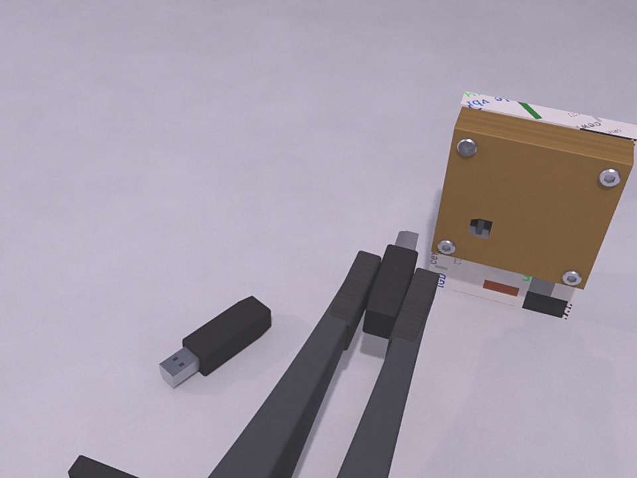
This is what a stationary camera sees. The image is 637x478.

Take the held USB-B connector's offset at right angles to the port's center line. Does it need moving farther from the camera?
No.
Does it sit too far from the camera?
Yes.
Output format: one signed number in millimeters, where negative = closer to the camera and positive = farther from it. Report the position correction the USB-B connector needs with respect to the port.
-13.4
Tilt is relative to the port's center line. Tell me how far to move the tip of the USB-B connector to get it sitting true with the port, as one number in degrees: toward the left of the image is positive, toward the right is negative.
-2°
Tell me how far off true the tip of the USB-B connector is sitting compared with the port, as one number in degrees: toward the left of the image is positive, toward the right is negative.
2°
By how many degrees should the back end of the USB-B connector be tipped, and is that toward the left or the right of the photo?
2°, toward the left.
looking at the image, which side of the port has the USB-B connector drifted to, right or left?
left
